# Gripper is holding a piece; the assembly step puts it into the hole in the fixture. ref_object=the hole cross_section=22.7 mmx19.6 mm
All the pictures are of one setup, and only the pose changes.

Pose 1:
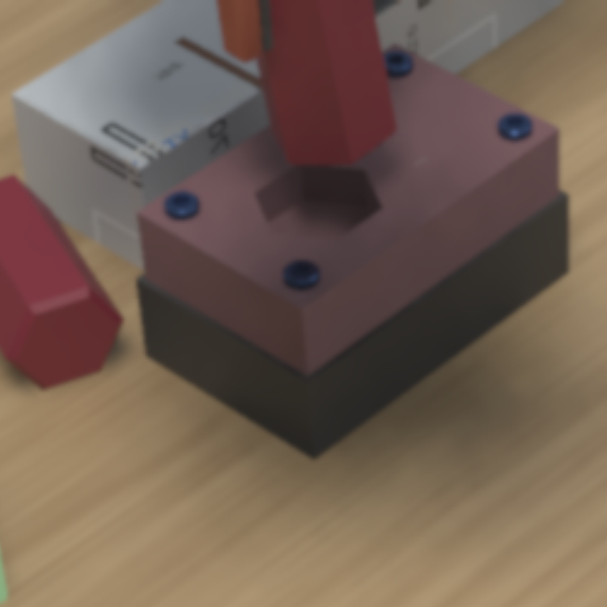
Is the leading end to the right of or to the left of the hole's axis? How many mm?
3.7 mm right
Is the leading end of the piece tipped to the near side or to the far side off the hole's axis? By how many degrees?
4° to the near side
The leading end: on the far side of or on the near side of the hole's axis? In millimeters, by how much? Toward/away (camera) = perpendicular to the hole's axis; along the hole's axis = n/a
5.7 mm to the far side
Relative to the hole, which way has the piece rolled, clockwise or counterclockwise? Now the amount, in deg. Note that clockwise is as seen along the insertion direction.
0°
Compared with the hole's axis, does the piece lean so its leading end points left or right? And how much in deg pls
7° right

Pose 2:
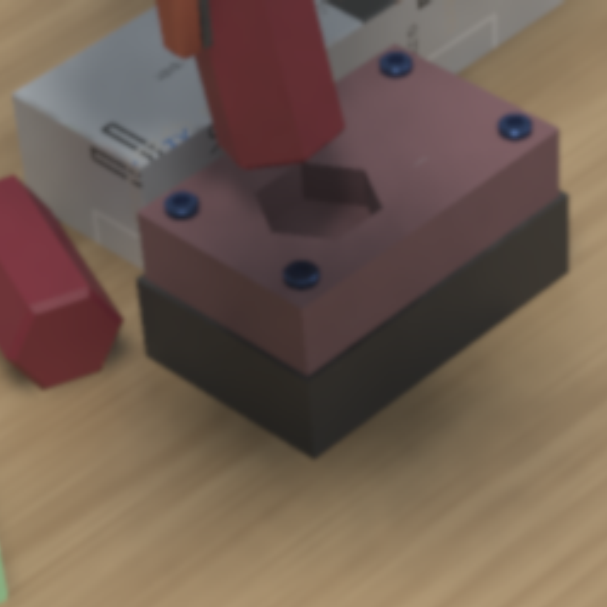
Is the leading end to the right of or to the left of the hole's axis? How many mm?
5.1 mm left
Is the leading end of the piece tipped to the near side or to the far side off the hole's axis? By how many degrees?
11° to the near side
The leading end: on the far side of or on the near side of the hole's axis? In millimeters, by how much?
1.6 mm to the far side
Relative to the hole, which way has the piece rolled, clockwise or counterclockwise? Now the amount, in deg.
7° counterclockwise
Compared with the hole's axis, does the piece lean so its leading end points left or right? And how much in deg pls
9° right

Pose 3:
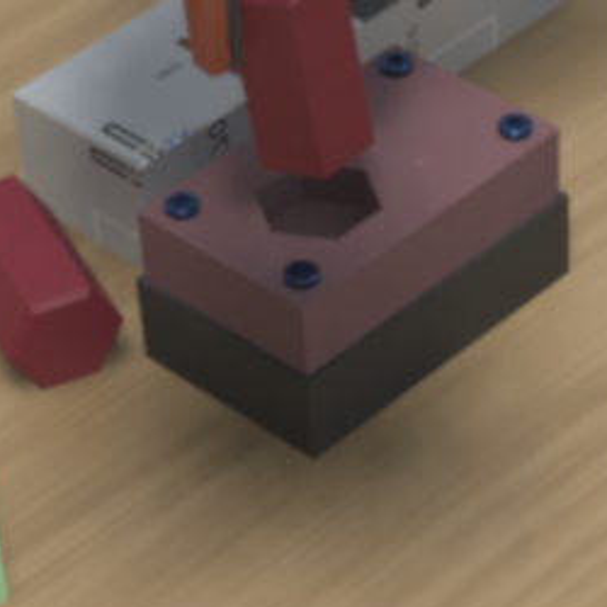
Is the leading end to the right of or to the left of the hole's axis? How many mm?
0.0 mm
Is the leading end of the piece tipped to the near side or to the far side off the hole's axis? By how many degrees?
5° to the far side
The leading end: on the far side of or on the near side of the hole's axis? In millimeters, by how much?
0.0 mm
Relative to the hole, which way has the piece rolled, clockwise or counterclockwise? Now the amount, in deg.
6° clockwise
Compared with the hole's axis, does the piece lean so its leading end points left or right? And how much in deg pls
6° right

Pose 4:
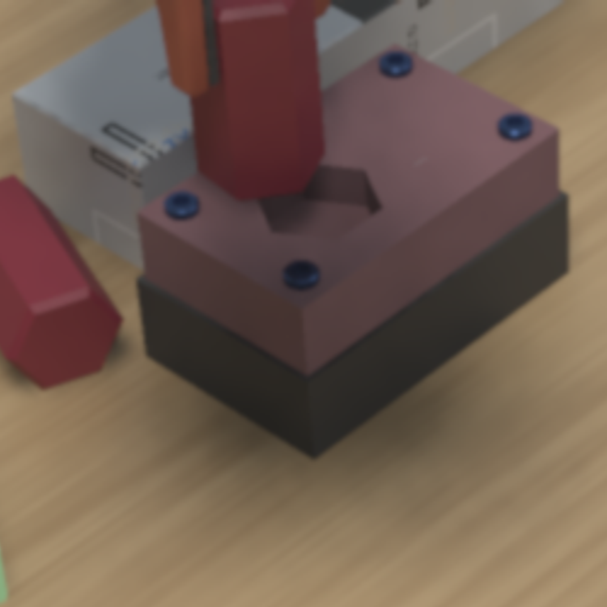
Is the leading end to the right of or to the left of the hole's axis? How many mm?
9.1 mm left
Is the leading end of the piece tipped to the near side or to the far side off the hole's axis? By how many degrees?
0°
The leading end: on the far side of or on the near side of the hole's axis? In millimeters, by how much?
8.7 mm to the far side
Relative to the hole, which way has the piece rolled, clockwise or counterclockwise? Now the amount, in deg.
23° counterclockwise
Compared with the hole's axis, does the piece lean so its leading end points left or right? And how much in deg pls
0°

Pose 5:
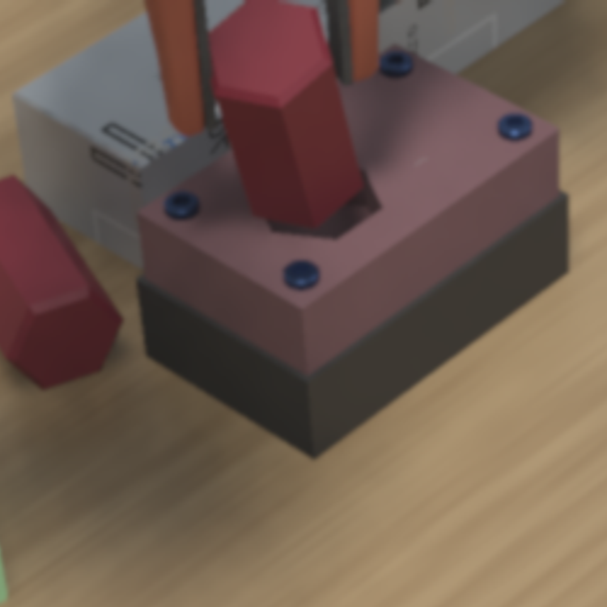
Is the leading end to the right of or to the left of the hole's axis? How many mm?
2.4 mm left
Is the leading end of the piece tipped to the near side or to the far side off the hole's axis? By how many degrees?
20° to the far side
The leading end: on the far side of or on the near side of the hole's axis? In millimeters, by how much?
0.5 mm to the far side
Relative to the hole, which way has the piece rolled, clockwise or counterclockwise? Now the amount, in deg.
5° clockwise
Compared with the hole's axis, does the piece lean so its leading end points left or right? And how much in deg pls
6° right

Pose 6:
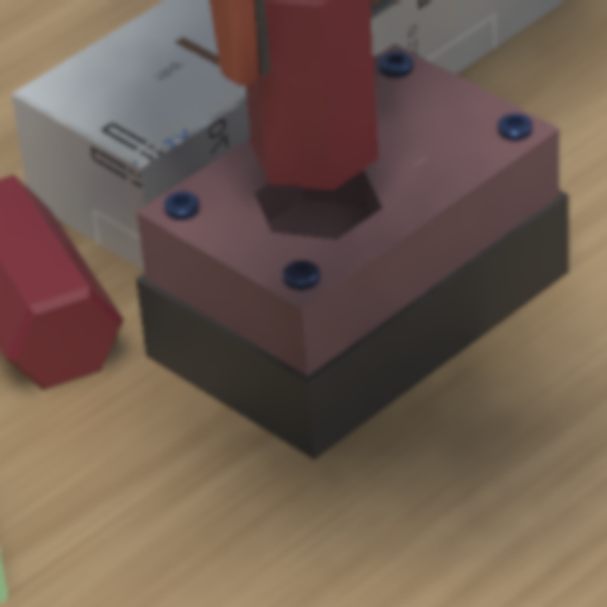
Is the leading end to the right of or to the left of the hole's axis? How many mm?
0.0 mm
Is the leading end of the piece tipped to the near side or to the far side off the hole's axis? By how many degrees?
0°
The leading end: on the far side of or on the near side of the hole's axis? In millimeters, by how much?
0.0 mm
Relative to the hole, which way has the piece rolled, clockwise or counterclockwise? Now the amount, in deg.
0°
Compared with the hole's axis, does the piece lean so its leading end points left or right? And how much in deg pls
0°

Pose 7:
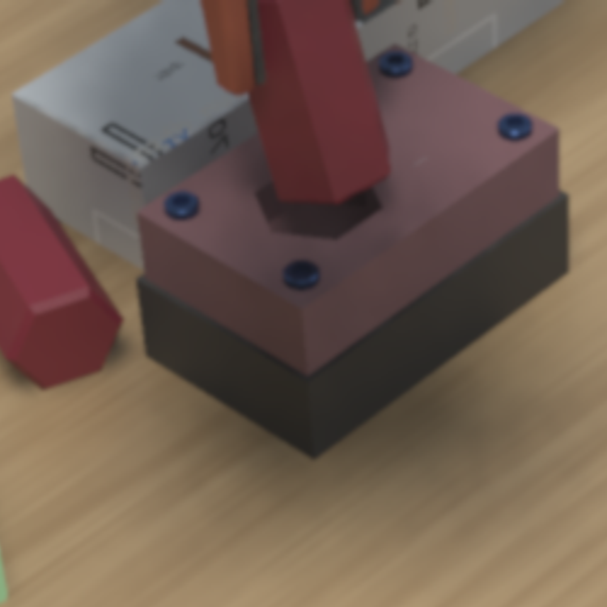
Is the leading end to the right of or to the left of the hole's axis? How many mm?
3.3 mm right
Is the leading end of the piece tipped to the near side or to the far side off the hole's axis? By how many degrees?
12° to the near side
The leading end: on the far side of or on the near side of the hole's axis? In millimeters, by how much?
1.4 mm to the near side
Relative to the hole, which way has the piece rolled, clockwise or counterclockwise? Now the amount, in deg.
14° clockwise
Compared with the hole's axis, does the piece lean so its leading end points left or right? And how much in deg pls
11° right

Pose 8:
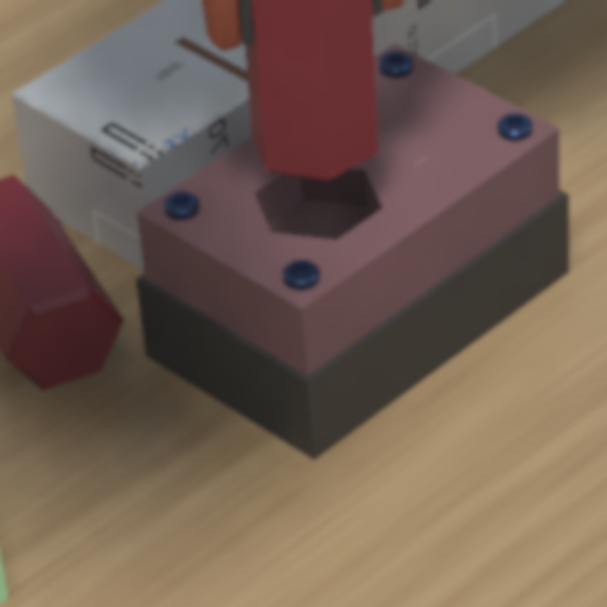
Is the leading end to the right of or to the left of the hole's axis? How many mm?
0.1 mm right
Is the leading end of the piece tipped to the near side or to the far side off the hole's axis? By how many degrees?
4° to the near side
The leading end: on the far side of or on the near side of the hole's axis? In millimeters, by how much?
0.1 mm to the near side
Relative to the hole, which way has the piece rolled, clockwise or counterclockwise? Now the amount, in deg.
3° clockwise
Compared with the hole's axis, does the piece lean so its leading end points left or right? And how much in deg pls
1° left
